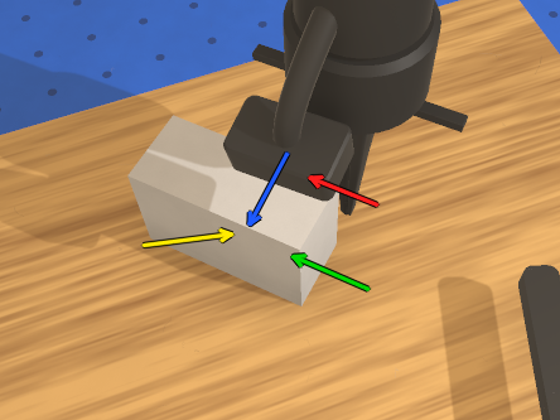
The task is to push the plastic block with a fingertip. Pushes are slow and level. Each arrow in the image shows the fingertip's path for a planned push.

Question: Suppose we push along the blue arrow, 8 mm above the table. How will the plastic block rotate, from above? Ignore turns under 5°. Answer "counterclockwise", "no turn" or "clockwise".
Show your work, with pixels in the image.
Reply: The push goes from (287, 153) to (249, 223).
In the image, it goes mostly down.
The center of mass is at (238, 212). Projected to the push's height, it's at (242, 235).
The push's line passes through the center of mass.
Pushing down, through the center of mass, slides it with almost no turn.
Answer: no turn
